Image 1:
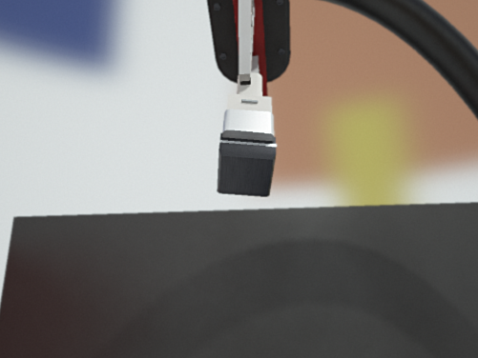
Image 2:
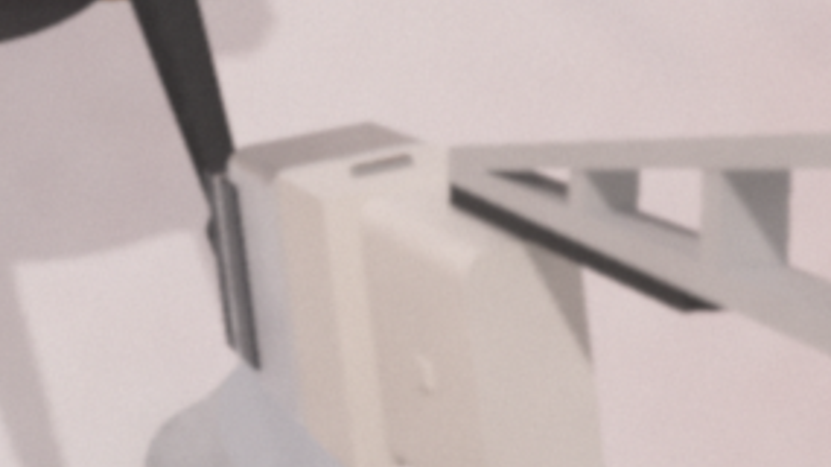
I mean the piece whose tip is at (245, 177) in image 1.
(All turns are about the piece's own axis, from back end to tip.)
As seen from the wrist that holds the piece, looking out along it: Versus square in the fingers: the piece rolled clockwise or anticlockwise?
anticlockwise
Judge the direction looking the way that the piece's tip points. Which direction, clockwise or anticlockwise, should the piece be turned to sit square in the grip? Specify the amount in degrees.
clockwise, 10°
